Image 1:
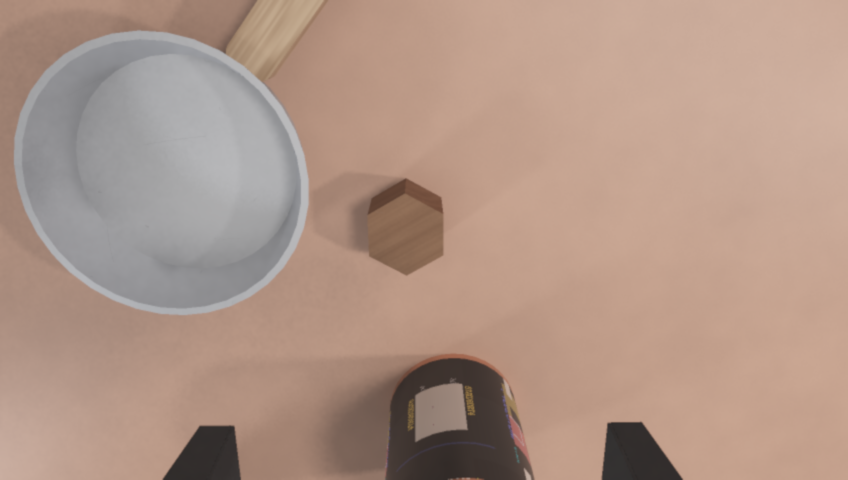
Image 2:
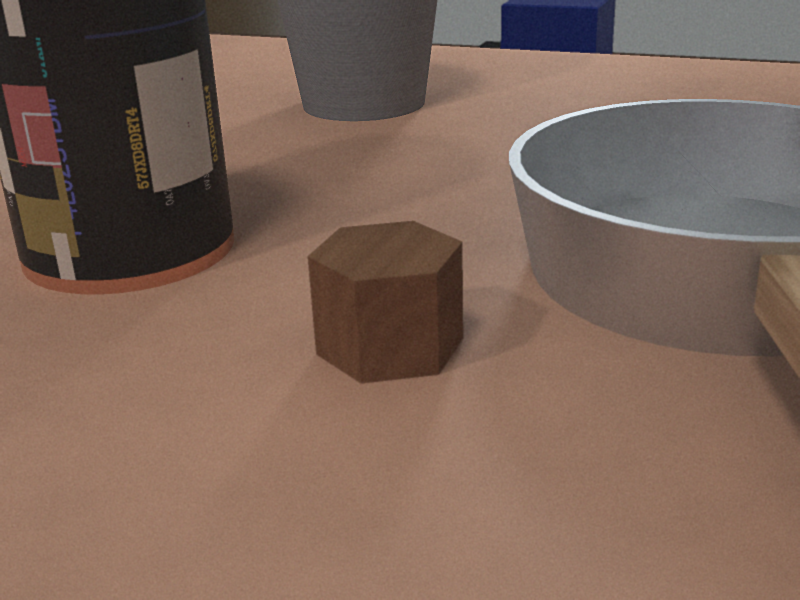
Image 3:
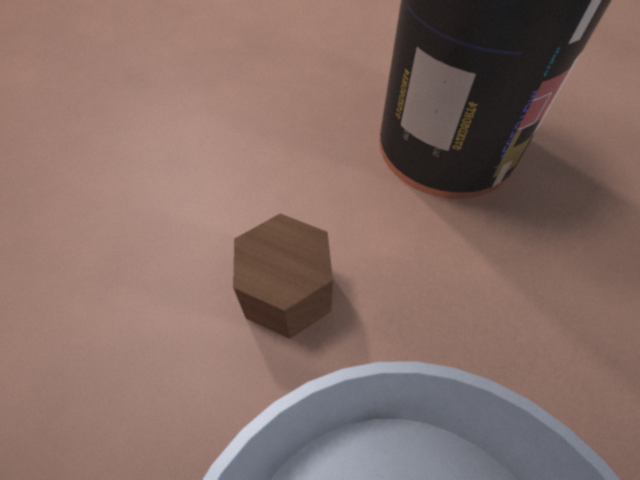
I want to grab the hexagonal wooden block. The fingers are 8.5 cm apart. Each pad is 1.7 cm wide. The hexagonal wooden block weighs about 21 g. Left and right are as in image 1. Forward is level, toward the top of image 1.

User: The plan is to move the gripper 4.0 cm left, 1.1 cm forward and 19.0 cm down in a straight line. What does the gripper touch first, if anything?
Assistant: The hexagonal wooden block
